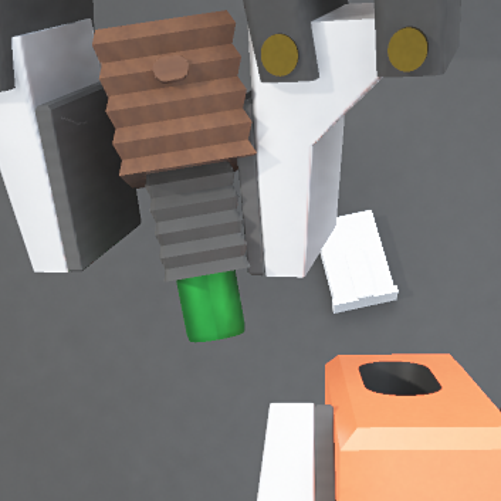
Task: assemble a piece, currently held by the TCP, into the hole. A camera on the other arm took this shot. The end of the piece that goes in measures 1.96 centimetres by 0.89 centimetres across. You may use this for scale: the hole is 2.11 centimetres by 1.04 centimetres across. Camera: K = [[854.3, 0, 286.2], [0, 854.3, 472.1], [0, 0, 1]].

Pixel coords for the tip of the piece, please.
[215, 332]

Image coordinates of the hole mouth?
[398, 377]

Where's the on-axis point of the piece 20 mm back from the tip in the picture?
[190, 199]

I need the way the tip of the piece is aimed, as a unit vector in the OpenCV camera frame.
[0.16, 0.94, 0.29]

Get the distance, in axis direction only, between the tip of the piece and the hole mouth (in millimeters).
4

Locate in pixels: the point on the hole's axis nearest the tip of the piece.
[399, 352]

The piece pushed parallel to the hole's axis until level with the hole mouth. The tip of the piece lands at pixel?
[216, 354]

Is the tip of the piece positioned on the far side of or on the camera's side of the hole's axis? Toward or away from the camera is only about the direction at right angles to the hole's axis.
far side

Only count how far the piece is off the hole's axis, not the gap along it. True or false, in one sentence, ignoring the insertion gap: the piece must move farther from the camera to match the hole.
False, it must not move farther from the camera.

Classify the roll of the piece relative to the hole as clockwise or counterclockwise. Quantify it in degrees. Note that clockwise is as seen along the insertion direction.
8 degrees counterclockwise

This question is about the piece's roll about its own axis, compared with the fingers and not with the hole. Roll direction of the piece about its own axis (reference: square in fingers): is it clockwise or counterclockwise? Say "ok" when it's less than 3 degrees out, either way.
counterclockwise

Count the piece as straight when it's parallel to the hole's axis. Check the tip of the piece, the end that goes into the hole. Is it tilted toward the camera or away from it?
Toward the camera

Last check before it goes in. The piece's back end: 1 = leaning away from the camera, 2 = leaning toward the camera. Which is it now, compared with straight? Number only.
1

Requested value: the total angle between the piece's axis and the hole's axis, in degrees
9
